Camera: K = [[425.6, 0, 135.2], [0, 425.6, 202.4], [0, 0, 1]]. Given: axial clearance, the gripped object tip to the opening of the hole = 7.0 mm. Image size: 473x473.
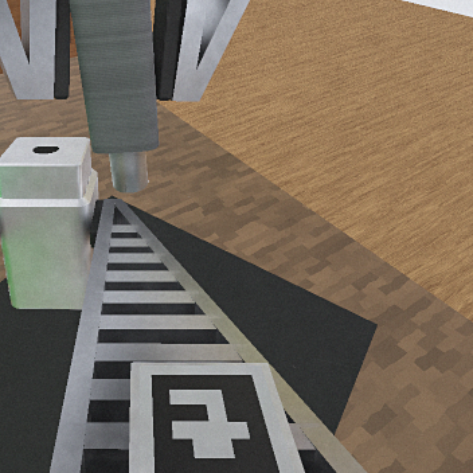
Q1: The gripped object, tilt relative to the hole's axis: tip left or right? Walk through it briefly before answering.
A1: Tip at (130, 184)
20 mm back along its center line: (116, 51)
If it were straight, that would be at (129, 48)
The difference has a component of 14.4 px left
At about 7.52 px/mm, that's 14.4 / 7.52 = 1.9 mm
Its rear end leans asin(1.9 / 20) = 5° that way, so its tip points right
So: Right
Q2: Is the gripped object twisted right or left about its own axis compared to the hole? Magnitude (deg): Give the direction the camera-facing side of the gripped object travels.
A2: Left, 1°
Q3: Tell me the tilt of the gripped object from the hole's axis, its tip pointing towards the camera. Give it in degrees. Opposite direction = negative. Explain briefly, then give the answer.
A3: Tip at (130, 184)
20 mm back along its center line: (116, 51)
If it were straight, that would be at (129, 48)
The difference has a component of 2.0 px towards the camera
At about 1.29 px/mm, that's 2.0 / 1.29 = 1.6 mm
Its rear end leans asin(1.6 / 20) = 5° that way, so its tip points away from the camera
So: -5
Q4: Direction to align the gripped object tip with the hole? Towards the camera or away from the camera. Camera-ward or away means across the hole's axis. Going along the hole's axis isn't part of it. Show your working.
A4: Tip at (130, 184), hole at (45, 149)
Gap along the axis ≈ 7.0 mm
Pushed straight in, it lands at (131, 223)
Its miss has a component of 76.6 px towards the camera
Scale that way ≈ 1.98 px/mm
Offset = 76.6 / 1.98 = 38.7 mm
So: Away
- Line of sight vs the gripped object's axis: 61°
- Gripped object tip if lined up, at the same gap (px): (42, 120)
